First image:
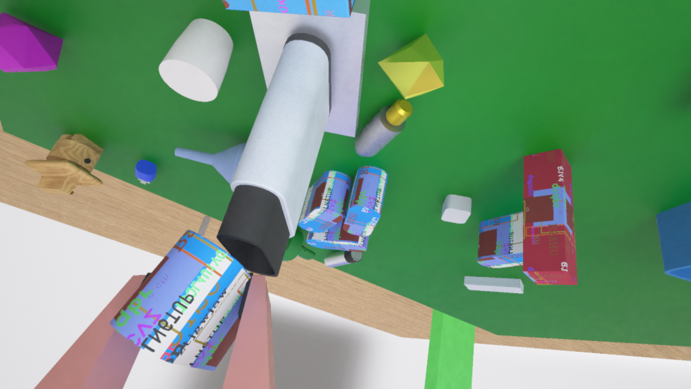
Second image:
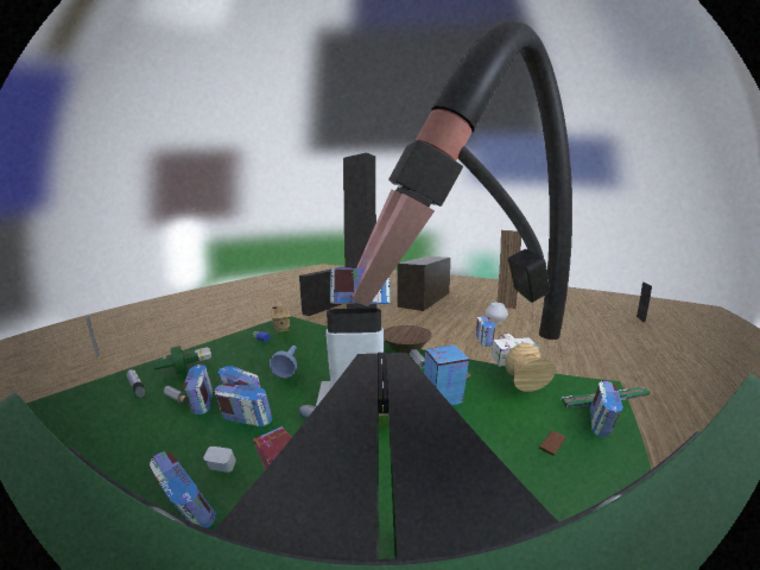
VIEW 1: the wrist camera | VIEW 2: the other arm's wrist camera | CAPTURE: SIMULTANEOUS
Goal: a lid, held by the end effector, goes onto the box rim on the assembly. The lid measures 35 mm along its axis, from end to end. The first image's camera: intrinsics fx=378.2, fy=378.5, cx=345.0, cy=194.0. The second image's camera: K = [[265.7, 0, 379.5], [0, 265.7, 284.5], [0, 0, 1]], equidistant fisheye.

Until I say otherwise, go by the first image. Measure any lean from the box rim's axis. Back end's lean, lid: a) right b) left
b
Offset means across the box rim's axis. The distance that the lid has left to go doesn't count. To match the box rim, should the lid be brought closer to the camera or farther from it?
Farther
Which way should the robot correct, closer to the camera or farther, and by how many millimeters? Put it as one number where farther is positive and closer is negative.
+5.2 mm
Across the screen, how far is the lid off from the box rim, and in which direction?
6.5 mm to the left
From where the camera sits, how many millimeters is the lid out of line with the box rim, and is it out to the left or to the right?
6.5 mm, to the left
